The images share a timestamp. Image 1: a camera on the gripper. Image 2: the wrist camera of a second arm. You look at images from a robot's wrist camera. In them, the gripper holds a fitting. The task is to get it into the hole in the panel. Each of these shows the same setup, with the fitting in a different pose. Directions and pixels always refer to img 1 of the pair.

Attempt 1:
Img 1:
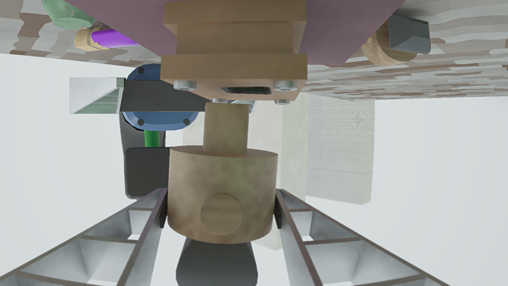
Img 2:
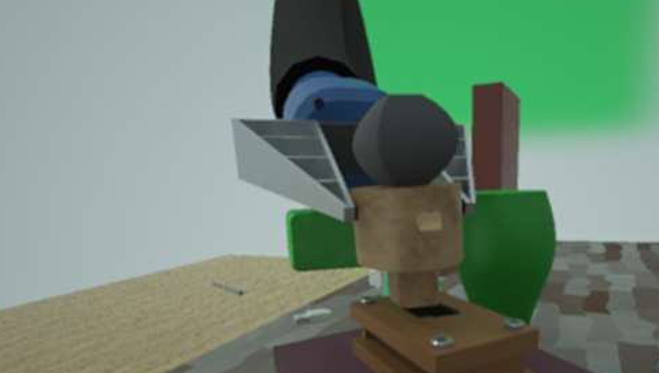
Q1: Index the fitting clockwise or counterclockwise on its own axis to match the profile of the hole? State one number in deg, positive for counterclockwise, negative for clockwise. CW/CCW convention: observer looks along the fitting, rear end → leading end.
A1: 10
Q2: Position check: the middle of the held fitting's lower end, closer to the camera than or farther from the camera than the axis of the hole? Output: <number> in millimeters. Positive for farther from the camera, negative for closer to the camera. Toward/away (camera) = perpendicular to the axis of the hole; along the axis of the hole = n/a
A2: 1.1
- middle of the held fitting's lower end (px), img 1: [227, 104]

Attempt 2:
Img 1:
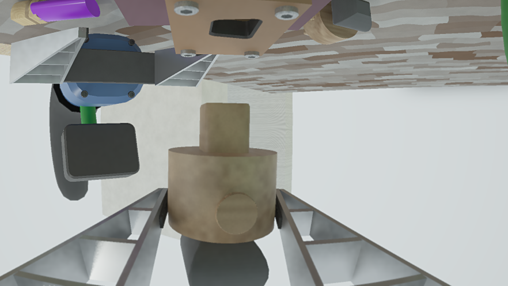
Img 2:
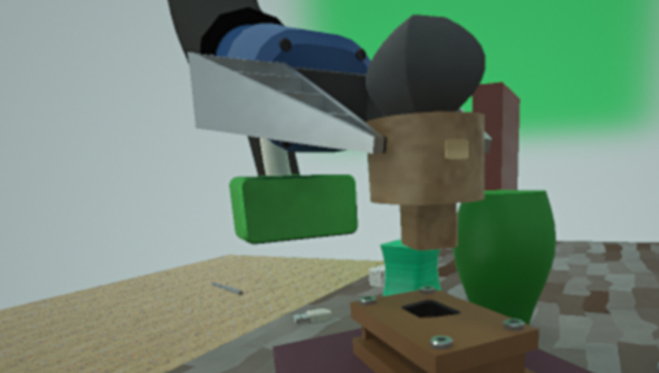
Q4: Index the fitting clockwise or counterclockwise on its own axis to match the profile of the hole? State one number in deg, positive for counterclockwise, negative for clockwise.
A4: 6
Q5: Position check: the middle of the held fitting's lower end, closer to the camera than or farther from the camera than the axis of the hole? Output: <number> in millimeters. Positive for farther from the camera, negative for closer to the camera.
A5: 4.8
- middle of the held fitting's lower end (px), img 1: [222, 104]

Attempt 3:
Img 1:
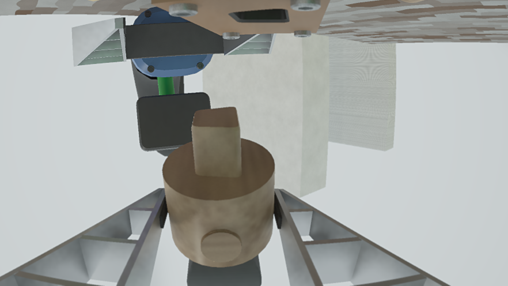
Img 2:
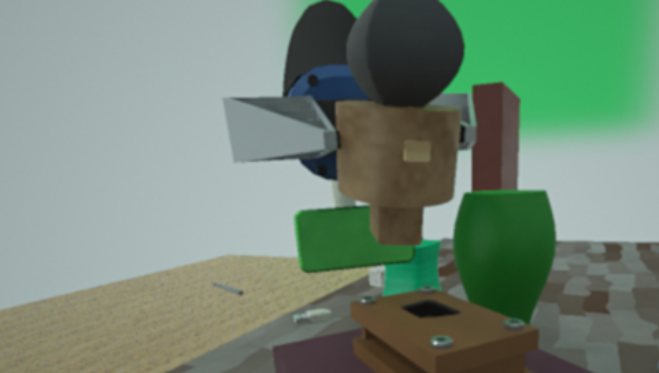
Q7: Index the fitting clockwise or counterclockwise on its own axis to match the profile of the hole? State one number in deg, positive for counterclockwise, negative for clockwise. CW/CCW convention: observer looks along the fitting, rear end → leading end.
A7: 14
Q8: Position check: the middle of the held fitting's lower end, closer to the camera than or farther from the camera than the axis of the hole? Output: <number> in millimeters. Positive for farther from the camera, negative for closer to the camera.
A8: 6.3
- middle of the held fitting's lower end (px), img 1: [215, 116]
